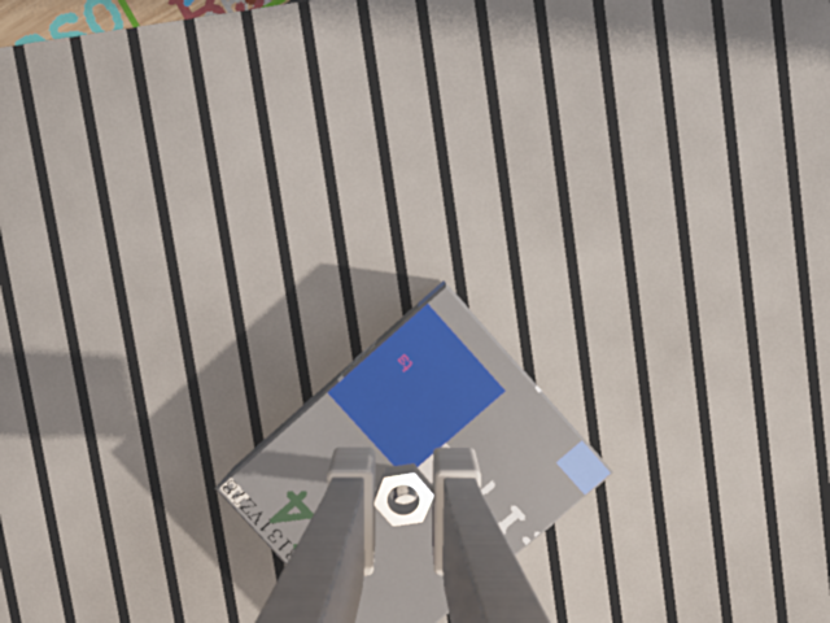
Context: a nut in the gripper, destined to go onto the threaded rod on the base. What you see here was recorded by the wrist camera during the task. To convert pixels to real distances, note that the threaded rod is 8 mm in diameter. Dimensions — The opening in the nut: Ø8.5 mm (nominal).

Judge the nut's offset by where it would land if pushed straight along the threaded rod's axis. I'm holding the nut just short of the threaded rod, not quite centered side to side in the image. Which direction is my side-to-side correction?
Rightward.
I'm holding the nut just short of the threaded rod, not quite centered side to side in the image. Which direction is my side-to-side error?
Leftward.
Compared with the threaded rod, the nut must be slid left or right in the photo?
Right
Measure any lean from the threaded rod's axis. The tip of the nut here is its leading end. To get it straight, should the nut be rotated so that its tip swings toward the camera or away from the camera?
Away from the camera
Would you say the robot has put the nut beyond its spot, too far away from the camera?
No
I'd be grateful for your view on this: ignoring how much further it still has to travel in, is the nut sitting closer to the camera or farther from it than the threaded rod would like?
closer
